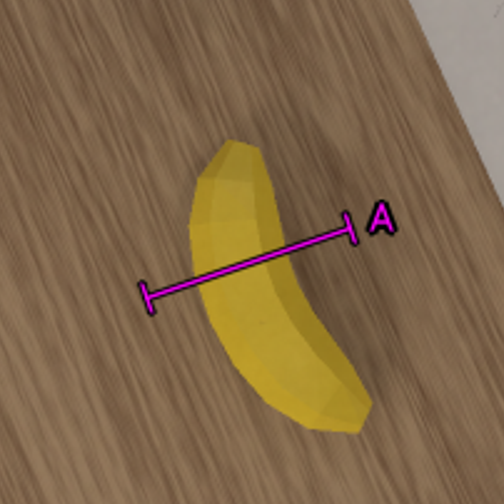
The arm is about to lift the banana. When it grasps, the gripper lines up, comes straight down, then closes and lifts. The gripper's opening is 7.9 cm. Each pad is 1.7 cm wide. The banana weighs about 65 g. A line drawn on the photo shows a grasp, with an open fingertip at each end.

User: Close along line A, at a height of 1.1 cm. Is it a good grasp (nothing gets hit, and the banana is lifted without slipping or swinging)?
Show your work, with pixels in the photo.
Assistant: Open fingertips: (146, 298) and (350, 228)
Way in: clear.
The fingers overlap it by 1.9 cm from their tips.
Width at the pads: 3.5 cm
Once gripped, the pads press on it head-on.
Weight: about 65 g
Center of mass: (264, 297), 1.5 cm horizontally from the middle of where it's gripped
The pads can hold that.
Answer: Yes.
